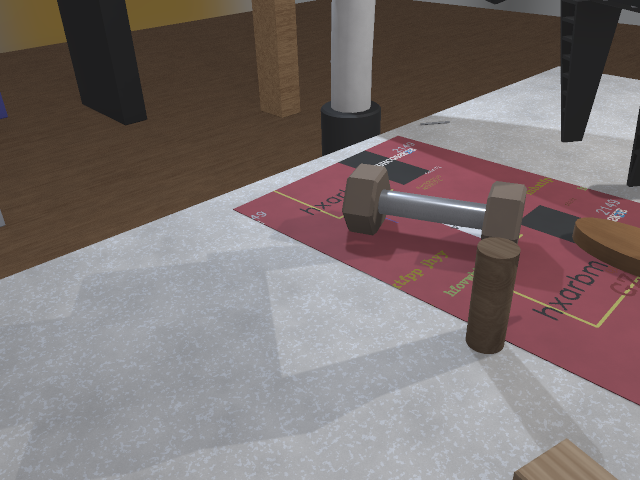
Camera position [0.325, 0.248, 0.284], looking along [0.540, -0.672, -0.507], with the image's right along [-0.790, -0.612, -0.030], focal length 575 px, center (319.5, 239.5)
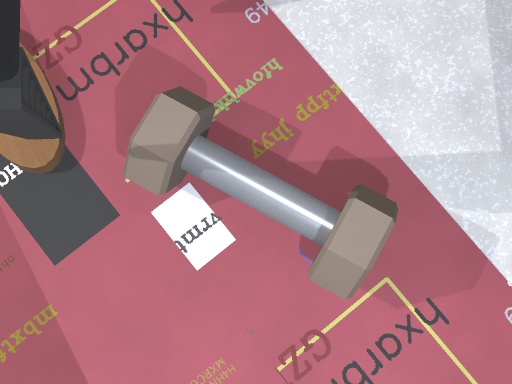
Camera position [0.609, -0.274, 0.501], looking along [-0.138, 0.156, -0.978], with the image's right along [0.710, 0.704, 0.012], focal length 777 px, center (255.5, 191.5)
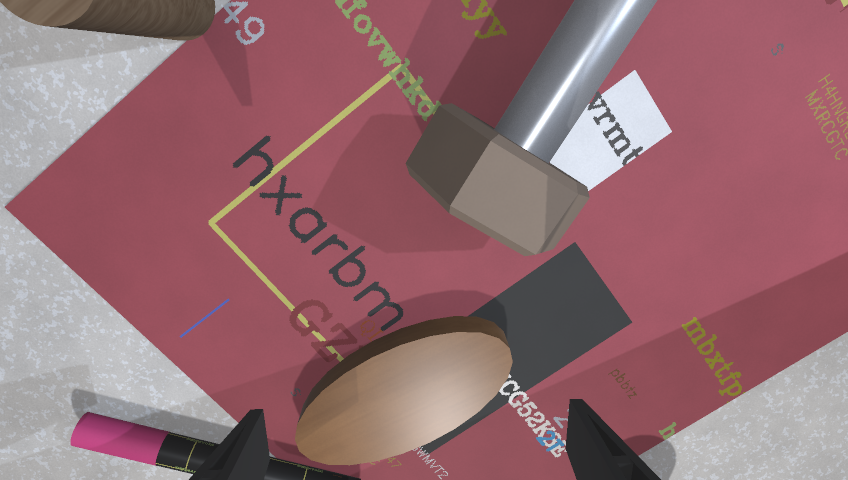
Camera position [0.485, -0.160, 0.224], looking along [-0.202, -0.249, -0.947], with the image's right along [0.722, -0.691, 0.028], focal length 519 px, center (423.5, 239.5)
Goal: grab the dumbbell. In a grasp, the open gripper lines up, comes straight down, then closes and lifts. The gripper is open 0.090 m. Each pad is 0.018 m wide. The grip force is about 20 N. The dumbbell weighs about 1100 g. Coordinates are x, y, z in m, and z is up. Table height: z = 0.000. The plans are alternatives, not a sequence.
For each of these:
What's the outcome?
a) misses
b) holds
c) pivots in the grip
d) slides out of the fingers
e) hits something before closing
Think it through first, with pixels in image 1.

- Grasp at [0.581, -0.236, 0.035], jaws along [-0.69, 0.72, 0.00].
Open fingertips: [408, 162] and [430, 199]
Their height above the table: 0.035 m
Way in: a finger hits the dumbbell at [422, 195].
Answer: e

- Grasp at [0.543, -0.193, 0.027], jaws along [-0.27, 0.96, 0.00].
Open fingertips: [419, 235] and [440, 193]
Their height above the table: 0.027 m
Way in: clear.
The fingers overlap it by 0.015 m from their tips.
Width at the pads: 0.023 m
Once gripped, the pads press on it head-on.
Weight: about 1100 g
Center of mass: [432, 209], 0.001 m horizontally from the middle of where it's gripped
The pads can hold that.
Answer: b

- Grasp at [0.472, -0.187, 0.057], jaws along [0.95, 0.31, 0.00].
Open fingertips: [451, 199] and [561, 213]
Their height above the table: 0.057 m
Way in: clear.
Between the pads: nothing. They close 0.001 m to the side of it.
Answer: a

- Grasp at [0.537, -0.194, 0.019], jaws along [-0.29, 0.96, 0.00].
Open fingertips: [426, 244] and [444, 201]
Their height above the table: 0.019 m
Way in: clear.
The fingers overlap it by 0.022 m from their tips.
Width at the pads: 0.023 m
Once gripped, the pads press on it head-on.
Weight: about 1100 g
Center of mass: [432, 209], 0.005 m horizontally from the middle of where it's gripped
The pads can hold that.
Answer: b
